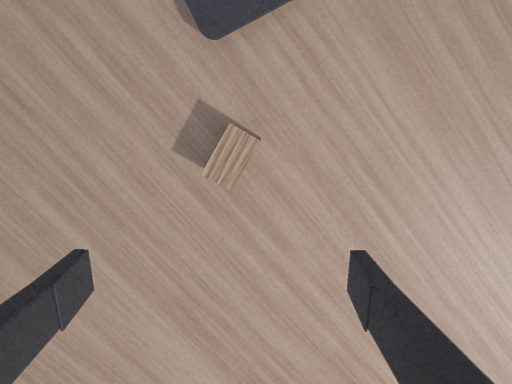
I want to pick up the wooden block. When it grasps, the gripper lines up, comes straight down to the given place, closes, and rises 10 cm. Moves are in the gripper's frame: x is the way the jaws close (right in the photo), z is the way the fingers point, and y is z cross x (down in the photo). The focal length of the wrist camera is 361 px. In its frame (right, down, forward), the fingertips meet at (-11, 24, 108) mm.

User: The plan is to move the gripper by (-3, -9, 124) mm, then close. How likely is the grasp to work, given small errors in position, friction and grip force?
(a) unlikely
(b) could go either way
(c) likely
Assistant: b

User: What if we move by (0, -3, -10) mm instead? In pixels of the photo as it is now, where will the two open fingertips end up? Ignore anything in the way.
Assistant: (74, 278) and (358, 279)

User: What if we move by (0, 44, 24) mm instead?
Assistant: (131, 339) and (324, 339)

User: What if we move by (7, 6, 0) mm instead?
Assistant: (115, 287) and (368, 287)

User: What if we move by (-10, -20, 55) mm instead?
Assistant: (116, 163) and (296, 164)
